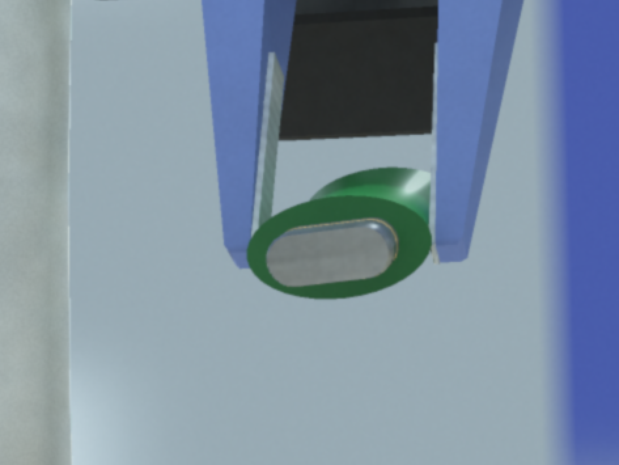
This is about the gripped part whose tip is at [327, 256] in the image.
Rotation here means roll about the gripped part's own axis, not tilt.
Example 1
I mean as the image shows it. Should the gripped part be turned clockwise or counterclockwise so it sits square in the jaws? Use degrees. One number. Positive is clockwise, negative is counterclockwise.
5
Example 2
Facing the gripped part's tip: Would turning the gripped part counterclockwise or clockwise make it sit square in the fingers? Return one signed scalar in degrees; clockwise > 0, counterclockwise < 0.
5
